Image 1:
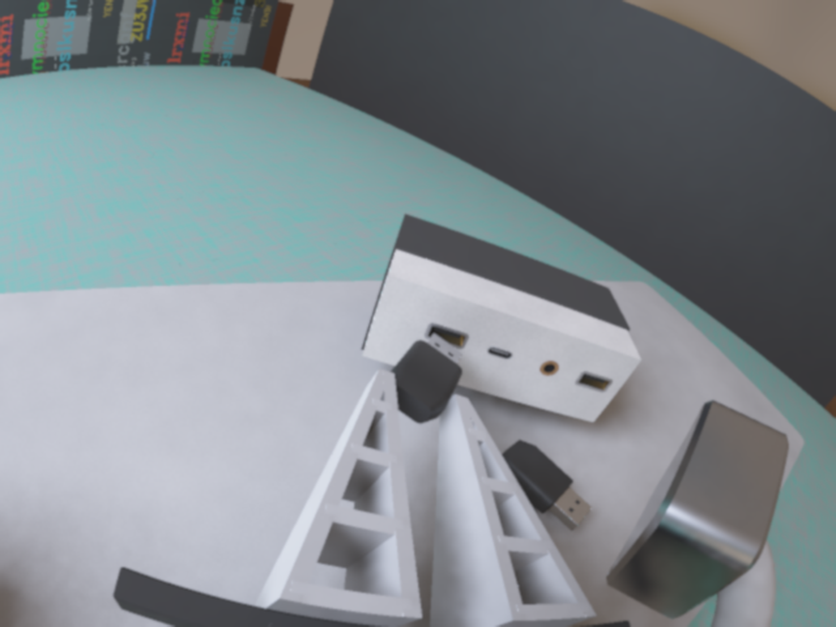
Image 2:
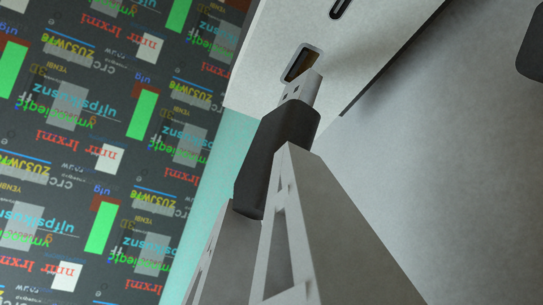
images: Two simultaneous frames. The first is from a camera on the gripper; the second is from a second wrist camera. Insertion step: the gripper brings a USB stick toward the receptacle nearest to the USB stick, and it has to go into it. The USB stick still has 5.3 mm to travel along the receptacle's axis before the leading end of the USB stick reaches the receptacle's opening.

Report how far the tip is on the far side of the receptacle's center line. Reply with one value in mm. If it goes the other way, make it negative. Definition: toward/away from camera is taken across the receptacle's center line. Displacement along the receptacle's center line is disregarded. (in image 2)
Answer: 0.5

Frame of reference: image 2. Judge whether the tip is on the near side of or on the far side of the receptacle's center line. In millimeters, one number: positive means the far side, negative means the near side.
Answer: 0.5

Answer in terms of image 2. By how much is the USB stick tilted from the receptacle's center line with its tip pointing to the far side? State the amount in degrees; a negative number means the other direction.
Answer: -11

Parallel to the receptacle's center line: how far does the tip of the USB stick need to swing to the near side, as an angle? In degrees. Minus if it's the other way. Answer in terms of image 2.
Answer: -11

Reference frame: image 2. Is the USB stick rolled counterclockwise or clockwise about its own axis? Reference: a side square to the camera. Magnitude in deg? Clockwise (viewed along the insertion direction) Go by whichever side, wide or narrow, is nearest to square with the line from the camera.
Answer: 24° clockwise

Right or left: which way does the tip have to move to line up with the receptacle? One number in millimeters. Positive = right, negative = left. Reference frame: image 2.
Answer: -0.9

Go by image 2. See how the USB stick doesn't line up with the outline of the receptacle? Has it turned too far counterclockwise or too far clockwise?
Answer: clockwise

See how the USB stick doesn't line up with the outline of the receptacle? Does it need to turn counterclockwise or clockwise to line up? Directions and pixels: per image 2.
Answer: counterclockwise
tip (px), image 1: [444, 347]
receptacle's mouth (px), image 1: [446, 336]
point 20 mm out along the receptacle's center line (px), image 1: [444, 374]
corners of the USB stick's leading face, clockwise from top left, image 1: [433, 332], [462, 353], [455, 362], [427, 342]
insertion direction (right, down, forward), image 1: [0.09, -0.55, 0.83]
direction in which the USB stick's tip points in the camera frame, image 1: [0.31, -0.32, 0.89]
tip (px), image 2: [303, 81]
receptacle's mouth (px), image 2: [300, 67]
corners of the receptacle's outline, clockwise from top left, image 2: [303, 46], [320, 53], [298, 86], [283, 80]
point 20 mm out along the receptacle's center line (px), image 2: [298, 118]
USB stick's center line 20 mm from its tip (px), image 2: [279, 143]
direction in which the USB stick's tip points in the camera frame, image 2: [0.33, -0.85, 0.40]
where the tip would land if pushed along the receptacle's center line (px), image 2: [303, 69]
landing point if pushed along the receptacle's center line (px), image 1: [445, 338]
